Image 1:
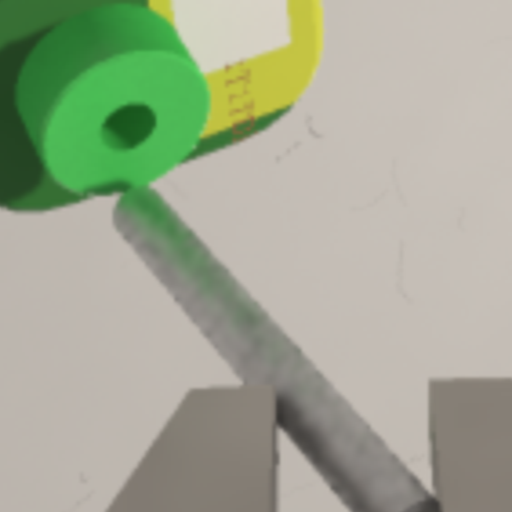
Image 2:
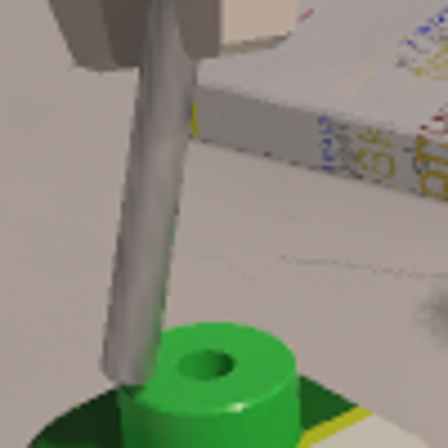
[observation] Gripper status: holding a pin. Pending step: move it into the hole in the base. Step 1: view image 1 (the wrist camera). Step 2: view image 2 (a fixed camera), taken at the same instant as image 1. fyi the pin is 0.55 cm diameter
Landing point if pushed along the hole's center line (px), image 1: (127, 194)
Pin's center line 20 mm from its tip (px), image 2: (151, 197)
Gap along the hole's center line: 2 mm
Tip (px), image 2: (127, 374)
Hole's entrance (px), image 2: (206, 365)
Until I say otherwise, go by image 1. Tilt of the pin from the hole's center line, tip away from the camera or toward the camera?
Away
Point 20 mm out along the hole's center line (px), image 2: (189, 189)
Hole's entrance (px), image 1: (128, 127)
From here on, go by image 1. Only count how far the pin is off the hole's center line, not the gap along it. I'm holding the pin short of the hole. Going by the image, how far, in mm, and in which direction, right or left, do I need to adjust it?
3 mm, right
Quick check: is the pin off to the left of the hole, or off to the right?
It's off to the left.
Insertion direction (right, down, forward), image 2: [-0.03, 0.81, 0.58]
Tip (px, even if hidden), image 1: (134, 208)
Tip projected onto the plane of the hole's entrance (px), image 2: (129, 393)
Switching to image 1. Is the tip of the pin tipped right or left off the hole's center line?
Left
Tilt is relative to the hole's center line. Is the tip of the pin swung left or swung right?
It's swung left.
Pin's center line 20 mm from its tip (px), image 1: (227, 314)
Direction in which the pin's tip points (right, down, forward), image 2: [-0.22, 0.82, 0.53]
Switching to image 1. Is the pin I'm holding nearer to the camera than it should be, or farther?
It's farther than it should be.
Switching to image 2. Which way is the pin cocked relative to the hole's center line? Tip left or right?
Left
